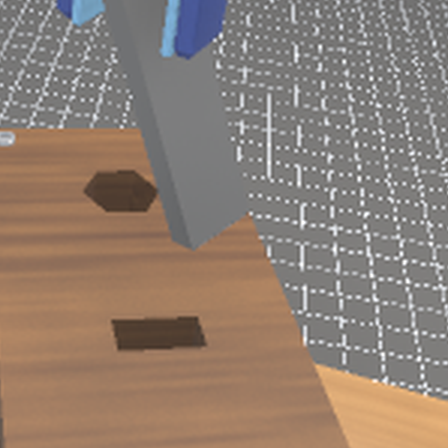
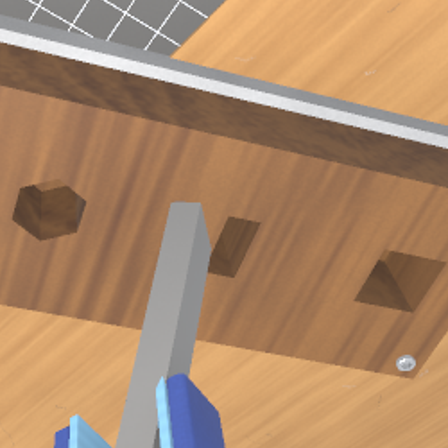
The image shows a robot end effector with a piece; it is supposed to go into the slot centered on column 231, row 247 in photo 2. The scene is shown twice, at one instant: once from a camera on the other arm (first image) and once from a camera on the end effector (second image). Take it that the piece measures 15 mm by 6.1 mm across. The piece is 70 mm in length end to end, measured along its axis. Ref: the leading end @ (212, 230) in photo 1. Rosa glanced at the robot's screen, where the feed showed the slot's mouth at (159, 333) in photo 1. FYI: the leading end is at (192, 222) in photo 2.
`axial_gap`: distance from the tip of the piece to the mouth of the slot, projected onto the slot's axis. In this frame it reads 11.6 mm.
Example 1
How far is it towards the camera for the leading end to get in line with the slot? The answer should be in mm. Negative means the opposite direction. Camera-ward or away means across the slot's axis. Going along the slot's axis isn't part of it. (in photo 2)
-19
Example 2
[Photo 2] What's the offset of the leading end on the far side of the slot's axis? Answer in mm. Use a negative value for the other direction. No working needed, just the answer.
-19
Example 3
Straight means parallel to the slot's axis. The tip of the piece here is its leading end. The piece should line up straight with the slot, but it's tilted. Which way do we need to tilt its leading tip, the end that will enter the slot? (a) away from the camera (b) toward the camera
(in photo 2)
a
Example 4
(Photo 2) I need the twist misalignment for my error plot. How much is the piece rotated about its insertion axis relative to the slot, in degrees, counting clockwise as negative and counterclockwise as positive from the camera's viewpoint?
29°
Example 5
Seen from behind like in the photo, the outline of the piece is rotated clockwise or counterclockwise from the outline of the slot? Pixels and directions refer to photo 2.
counterclockwise
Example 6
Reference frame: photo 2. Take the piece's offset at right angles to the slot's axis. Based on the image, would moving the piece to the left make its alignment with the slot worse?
Yes
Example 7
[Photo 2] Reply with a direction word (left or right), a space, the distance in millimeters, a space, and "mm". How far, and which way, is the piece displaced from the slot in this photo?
left 7 mm
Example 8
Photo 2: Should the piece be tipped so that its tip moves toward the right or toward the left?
Its tip should move toward the left.
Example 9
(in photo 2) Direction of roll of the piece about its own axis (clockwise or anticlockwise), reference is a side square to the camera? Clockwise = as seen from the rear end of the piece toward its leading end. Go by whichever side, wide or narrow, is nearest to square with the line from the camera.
anticlockwise
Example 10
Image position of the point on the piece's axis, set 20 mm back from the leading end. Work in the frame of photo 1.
(188, 141)
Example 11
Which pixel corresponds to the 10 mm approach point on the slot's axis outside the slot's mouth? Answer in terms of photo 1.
(166, 294)
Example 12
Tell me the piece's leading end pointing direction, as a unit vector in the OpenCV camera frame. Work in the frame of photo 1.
[0.25, 0.84, 0.48]
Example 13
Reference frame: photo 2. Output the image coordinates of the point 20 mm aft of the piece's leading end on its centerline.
(176, 303)
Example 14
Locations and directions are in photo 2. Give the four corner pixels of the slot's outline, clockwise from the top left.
(228, 215), (261, 222), (234, 278), (203, 271)
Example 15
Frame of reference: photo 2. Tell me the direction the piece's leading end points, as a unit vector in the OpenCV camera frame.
[0.24, -0.74, 0.63]
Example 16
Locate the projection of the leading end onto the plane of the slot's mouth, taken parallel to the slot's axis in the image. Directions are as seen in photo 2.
(184, 192)
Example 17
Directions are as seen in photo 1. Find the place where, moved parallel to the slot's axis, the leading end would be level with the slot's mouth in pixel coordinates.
(202, 273)
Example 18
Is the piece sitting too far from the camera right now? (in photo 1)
Yes
